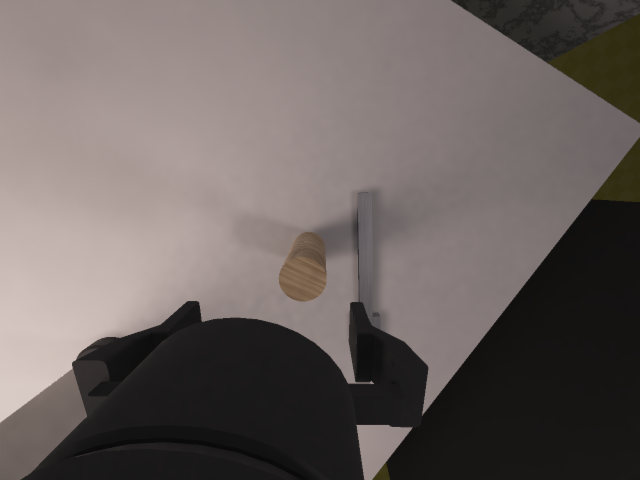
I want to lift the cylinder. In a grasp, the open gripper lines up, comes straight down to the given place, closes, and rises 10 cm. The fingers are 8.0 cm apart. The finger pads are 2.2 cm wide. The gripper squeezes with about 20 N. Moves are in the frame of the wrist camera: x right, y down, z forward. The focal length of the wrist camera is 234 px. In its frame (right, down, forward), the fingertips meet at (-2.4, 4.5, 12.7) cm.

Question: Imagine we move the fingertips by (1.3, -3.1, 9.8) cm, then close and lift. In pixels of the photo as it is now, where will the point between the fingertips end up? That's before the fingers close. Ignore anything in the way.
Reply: (308, 254)

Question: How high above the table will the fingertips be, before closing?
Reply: 7.4 cm

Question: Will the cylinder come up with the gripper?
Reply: Yes

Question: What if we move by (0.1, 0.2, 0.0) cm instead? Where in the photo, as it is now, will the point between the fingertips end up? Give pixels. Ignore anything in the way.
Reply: (277, 325)

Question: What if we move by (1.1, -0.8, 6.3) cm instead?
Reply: (304, 285)

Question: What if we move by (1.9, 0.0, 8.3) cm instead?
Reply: (314, 289)

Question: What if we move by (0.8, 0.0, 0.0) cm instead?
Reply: (291, 322)

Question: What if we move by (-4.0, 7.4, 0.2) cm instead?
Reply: (204, 454)

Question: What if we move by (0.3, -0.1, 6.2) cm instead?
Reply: (293, 293)

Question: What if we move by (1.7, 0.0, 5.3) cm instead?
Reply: (310, 298)
